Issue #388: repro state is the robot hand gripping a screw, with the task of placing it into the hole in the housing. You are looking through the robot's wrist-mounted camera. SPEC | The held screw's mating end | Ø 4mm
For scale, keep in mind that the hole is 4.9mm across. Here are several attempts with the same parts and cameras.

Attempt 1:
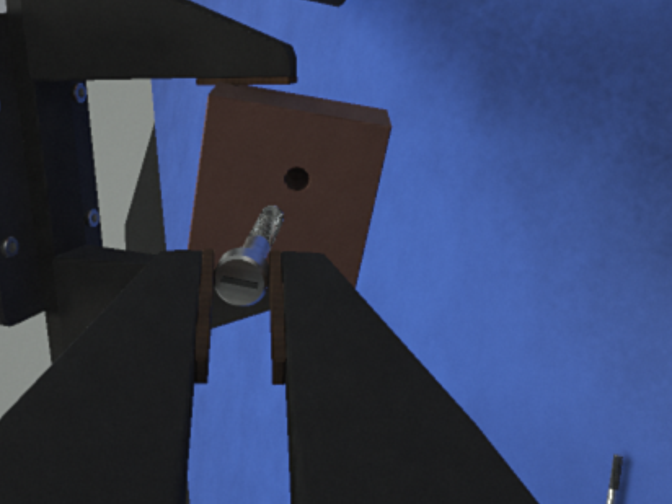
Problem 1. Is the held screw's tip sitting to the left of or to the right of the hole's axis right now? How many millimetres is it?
3.0 mm left
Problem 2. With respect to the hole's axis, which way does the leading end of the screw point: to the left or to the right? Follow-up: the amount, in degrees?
5° right

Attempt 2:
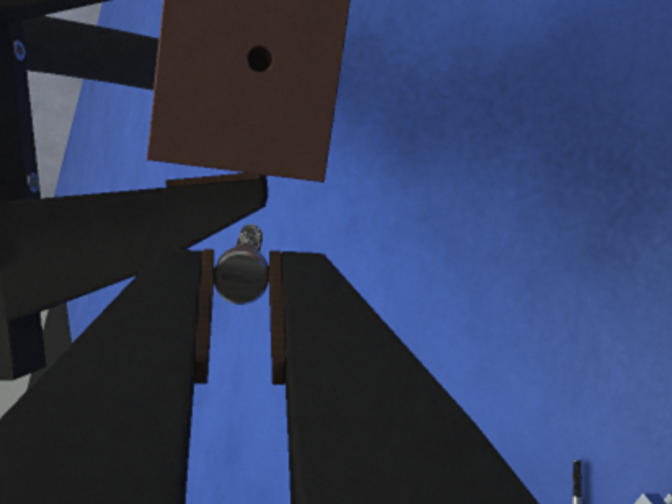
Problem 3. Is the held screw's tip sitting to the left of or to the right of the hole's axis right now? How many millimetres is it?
2.7 mm left
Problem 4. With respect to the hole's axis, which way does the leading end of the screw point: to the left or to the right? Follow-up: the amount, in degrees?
5° right

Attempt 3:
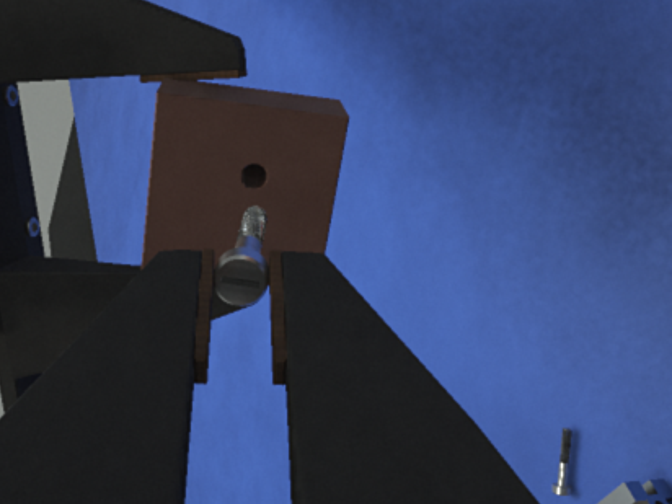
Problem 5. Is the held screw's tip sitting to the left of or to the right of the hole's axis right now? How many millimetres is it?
0.0 mm
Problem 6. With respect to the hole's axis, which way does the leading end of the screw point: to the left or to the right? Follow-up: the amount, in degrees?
5° right

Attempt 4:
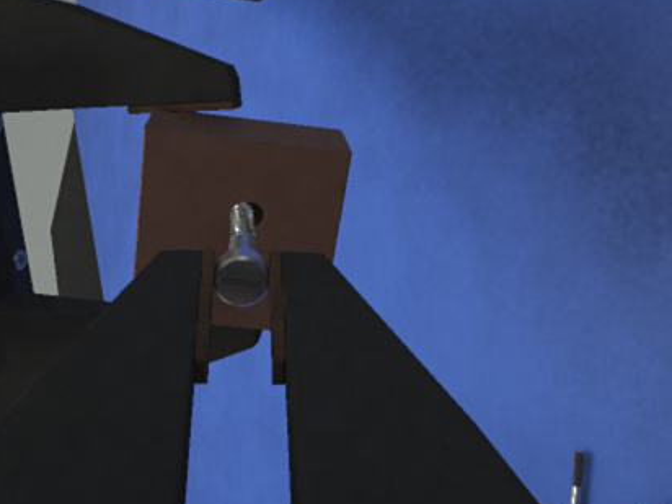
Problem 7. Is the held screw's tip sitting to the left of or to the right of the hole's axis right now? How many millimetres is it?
1.4 mm left
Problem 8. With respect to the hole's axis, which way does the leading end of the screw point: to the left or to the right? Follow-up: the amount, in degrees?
0°

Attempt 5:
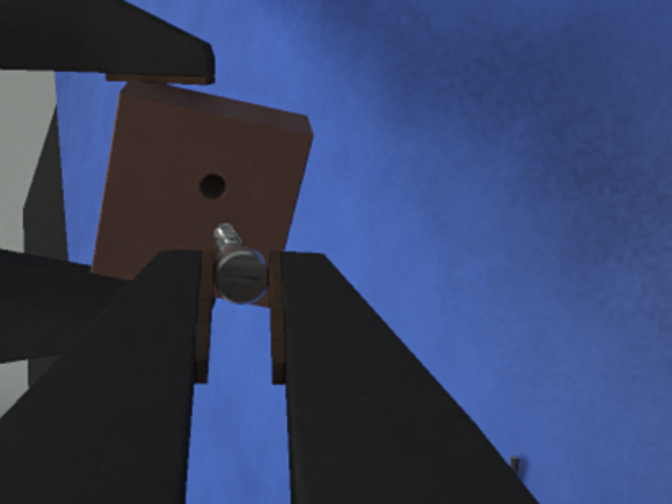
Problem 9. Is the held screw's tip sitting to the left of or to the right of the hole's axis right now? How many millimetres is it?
3.0 mm right
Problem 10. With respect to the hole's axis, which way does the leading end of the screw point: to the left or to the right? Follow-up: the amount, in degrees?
6° left

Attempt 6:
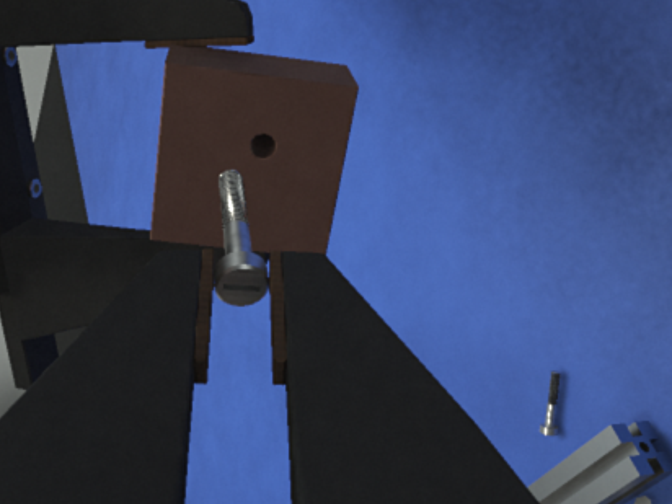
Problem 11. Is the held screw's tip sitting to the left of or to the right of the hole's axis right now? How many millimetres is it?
6.1 mm left
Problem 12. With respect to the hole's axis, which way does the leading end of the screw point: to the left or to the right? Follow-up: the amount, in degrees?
2° left

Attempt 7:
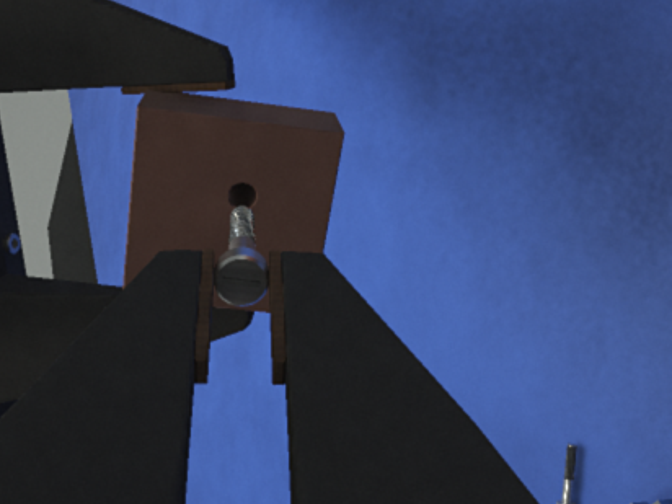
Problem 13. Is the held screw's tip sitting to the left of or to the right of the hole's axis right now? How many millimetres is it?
0.0 mm
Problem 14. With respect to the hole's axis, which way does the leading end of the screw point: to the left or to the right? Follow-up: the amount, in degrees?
0°

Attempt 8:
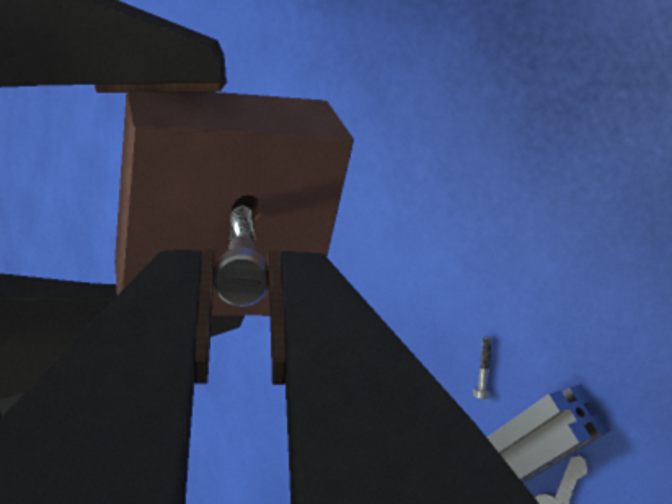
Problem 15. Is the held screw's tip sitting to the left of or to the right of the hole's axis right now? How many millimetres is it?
1.3 mm left
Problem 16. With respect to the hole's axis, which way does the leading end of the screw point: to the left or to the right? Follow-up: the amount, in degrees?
6° right
